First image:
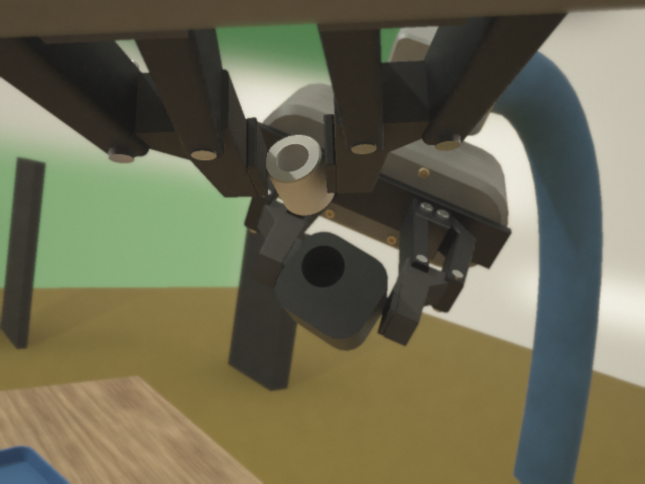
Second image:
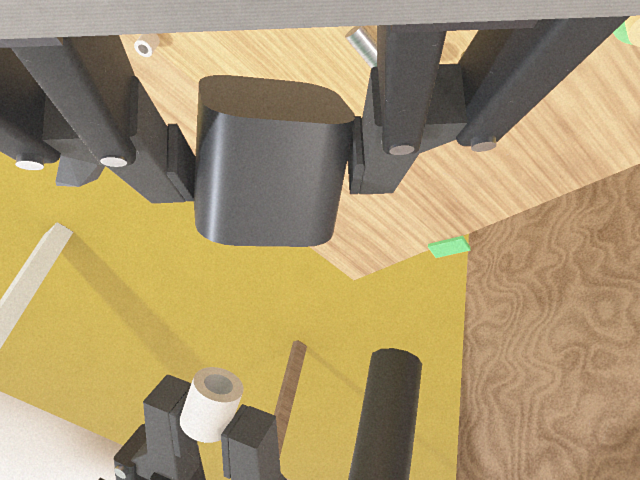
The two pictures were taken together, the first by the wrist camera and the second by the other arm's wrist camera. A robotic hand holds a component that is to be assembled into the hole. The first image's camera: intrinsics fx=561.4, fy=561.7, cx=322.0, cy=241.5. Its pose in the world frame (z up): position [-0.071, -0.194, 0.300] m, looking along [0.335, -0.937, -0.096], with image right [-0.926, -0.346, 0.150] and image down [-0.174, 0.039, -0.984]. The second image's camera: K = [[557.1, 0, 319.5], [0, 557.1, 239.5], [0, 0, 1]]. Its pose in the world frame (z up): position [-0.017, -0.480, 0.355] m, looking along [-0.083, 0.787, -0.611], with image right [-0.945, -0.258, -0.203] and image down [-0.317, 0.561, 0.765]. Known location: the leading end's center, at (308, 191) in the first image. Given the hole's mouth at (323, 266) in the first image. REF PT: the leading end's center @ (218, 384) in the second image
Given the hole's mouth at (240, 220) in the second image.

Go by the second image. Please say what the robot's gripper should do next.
Swing the component's tail end 11.9° to the right and 6.0° further from the camera, pivoting on its leading end. Shift the component 1.9 mm to the right and 6.2 mm further from the camera. Then push it straight in.
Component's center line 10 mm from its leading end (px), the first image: (297, 169)
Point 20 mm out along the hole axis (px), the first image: (316, 248)
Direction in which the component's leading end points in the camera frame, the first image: [0.24, 0.47, 0.85]
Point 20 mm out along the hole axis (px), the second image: (234, 287)
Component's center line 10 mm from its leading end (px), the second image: (208, 411)
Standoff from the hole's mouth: 48.2 mm
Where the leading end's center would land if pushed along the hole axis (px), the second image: (231, 232)
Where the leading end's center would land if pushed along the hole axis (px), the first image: (325, 247)
